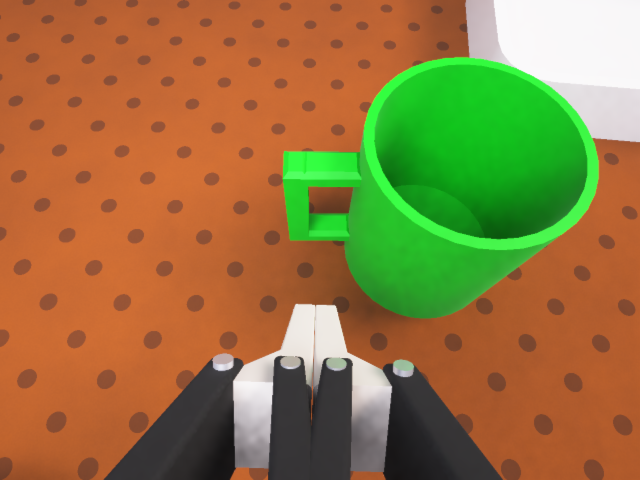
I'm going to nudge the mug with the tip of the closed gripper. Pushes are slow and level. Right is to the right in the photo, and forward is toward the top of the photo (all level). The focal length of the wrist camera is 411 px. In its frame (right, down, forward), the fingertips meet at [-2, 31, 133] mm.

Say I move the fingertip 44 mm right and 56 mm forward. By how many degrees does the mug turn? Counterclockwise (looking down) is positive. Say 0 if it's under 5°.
0

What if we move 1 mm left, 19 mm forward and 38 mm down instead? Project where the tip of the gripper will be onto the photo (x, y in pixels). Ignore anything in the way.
[312, 309]

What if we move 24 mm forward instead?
[314, 266]

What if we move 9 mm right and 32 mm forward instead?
[338, 247]

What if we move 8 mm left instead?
[288, 337]

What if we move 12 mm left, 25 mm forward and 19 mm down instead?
[283, 281]

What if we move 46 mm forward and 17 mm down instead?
[314, 232]
